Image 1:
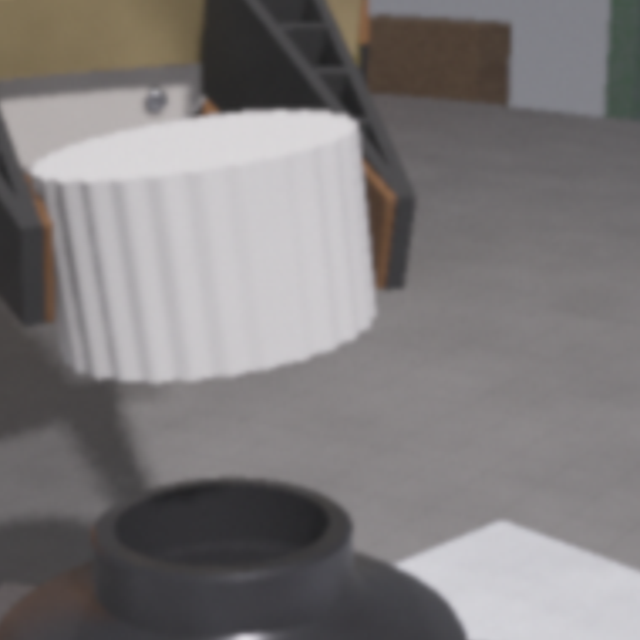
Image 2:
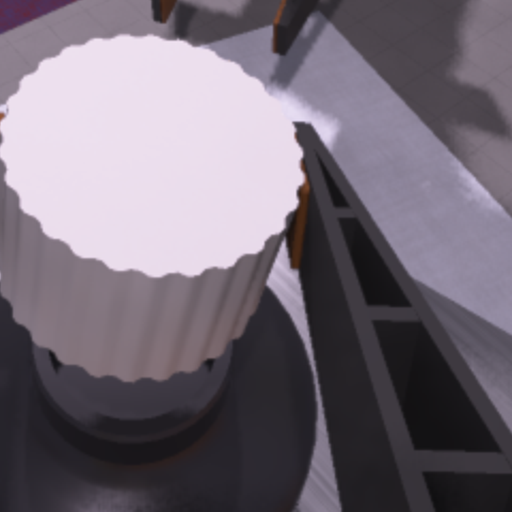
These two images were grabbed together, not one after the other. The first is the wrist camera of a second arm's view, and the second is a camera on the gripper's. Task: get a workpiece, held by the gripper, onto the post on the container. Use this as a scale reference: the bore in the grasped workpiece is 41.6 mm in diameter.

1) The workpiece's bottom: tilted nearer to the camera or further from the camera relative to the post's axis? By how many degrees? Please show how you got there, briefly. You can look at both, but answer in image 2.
If it were straight, the workpiece would be seen about 34° from end-on
It's seen about 34° from end-on
Its back end leans 34 - 34 = 0°
=> 0°

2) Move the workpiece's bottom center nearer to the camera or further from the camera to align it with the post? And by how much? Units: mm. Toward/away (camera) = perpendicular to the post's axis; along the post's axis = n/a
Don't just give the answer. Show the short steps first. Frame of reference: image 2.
Image 2: bottom at (130, 247), post at (133, 331)
Image 1: bottom at (217, 328), post at (221, 522)
Let g be the gap along the axis, d the offset away from image 2's camera, and s the offset to the right in image 2
s ≈ -0.8 mm
In image 2 it looks 13.2 mm out along the axis: 0.49 g + 0.87 d = 13.2
In image 1 it looks 28.6 mm out along the axis: 0.92 g - 0.37 d - 0.1 s = 28.6
Solving: g = 30.2 mm, d = -1.9 mm
=> 1.9 mm further

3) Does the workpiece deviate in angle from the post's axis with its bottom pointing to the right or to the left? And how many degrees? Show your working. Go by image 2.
Bottom at (130, 247)
20 mm back along its center line: (146, 172)
If it were straight, that would be at (132, 171)
The difference has a component of 13.9 px to the right
At about 6.43 px/mm, that's 13.9 / 6.43 = 2.2 mm
Its back end leans asin(2.2 / 20) = 6° that way, so its bottom points to the left
=> 6° left
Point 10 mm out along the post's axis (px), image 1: (219, 460)
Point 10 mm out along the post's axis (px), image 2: (133, 303)
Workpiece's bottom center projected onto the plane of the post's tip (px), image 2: (128, 339)
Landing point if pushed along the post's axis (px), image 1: (223, 517)
